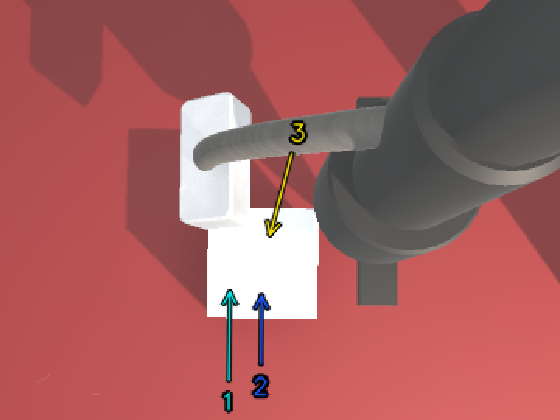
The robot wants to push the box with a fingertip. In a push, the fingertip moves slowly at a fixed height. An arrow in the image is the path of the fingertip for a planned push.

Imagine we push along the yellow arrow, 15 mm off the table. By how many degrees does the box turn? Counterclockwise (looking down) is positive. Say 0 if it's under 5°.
0
